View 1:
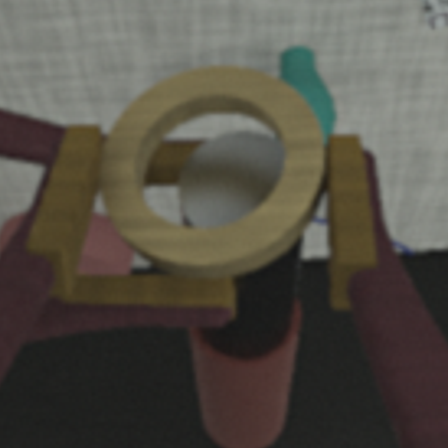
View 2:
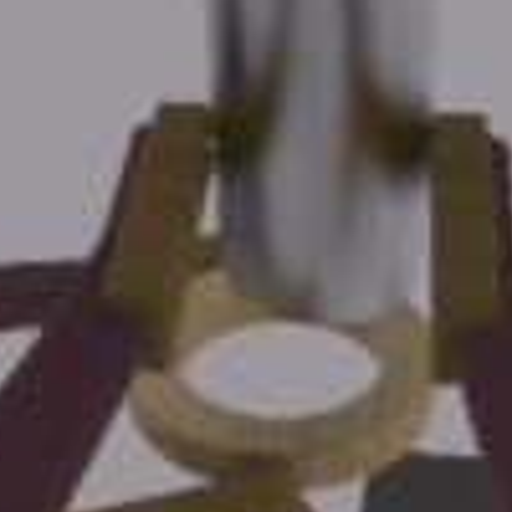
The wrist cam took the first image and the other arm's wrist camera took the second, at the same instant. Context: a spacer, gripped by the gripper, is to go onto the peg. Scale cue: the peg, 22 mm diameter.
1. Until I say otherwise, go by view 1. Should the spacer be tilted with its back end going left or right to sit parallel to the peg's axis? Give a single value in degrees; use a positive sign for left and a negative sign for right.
-9
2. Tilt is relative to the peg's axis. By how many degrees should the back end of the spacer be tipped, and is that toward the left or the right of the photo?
9°, toward the right.
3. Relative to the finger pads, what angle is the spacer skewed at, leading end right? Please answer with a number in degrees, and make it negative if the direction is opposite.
+9
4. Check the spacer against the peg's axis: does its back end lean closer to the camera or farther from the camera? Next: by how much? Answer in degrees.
1° farther
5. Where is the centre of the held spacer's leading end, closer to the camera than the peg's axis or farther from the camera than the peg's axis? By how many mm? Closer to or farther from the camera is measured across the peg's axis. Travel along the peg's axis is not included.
4.1 mm closer
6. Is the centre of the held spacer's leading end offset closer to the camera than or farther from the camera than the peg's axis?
Closer
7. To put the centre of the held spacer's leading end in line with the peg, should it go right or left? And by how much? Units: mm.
4.5 mm right
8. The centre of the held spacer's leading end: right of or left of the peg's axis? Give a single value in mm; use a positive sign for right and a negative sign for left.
-4.5
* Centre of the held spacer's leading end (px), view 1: (215, 176)
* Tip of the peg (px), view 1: (244, 186)
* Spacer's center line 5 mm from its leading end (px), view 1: (209, 159)
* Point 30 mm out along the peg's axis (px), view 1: (244, 84)
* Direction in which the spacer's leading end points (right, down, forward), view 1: [0.13, 0.59, 0.80]
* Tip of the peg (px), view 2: (322, 250)
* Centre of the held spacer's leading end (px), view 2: (281, 348)
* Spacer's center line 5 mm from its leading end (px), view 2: (281, 383)
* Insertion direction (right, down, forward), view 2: [0.03, -0.83, -0.55]
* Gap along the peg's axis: 11.2 mm
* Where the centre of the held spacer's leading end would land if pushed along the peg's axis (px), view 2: (278, 276)
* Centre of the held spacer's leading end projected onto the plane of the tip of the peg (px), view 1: (217, 209)
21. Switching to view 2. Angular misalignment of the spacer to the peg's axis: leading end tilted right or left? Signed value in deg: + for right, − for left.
+1
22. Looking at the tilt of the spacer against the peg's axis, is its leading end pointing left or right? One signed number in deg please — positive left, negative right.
-1
